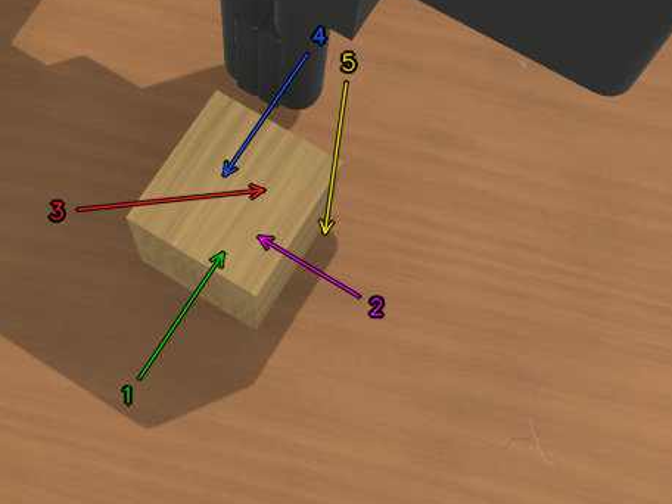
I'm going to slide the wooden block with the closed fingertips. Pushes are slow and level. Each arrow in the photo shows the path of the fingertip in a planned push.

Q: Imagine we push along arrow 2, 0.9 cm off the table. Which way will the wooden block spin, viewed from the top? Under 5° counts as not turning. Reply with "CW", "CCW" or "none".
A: none
